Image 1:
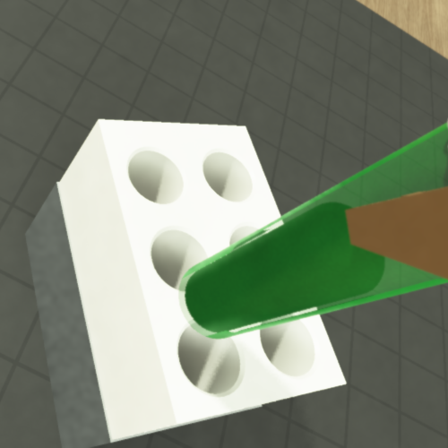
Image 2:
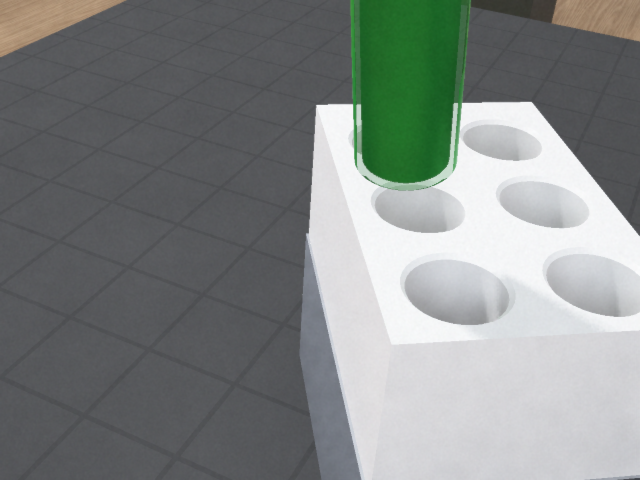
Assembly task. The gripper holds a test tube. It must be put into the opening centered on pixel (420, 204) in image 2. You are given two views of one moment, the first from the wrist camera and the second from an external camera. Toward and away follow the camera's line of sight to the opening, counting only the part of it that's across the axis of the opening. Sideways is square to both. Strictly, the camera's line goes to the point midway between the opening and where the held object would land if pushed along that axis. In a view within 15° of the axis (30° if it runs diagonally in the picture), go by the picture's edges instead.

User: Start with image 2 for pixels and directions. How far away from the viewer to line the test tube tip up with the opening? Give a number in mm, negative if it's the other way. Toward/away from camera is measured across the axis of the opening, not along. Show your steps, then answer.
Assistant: Image 2: tip at (405, 161), opening at (420, 204)
Image 1: tip at (212, 300), opening at (182, 258)
Let g be the gap along the axis, d the offset away from image 2's camera, and s the offset to the right in image 2
s ≈ -6.2 mm
In image 2 it looks 11.0 mm out along the axis: 0.85 g + 0.53 d + 0.01 s = 11.0
In image 1 it looks 18.0 mm across the axis (down is positive): -0.72 d + 0.7 s = 18.0
Solving: g = 32.4 mm, d = -31.0 mm
Answer: 31.0
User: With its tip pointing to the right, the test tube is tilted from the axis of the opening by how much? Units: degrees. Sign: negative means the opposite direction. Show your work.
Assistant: Tip at (405, 161)
30 mm back along its center line: (408, 63)
If it were straight, that would be at (419, 56)
The difference has a component of 9.9 px to the left
At about 4.07 px/mm, that's 9.9 / 4.07 = 2.4 mm
Its back end leans asin(2.4 / 30) = 5° that way, so its tip points to the right
Answer: 5
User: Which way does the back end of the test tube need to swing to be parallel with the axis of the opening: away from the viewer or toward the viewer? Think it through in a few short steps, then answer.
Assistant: Tip at (405, 161)
30 mm back along its center line: (408, 63)
If it were straight, that would be at (419, 56)
The difference has a component of 6.7 px toward the viewer
At about 1.57 px/mm, that's 6.7 / 1.57 = 4.3 mm
Its back end leans asin(4.3 / 30) = 8° that way, so its tip points away from the viewer
Answer: away
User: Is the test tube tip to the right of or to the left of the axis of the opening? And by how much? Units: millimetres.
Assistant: left, 6.2 mm
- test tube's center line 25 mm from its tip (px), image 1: (249, 285)
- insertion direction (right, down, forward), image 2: [-0.06, 0.81, 0.58]
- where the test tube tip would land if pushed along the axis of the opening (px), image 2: (392, 257)
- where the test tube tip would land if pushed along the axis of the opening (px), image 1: (169, 324)
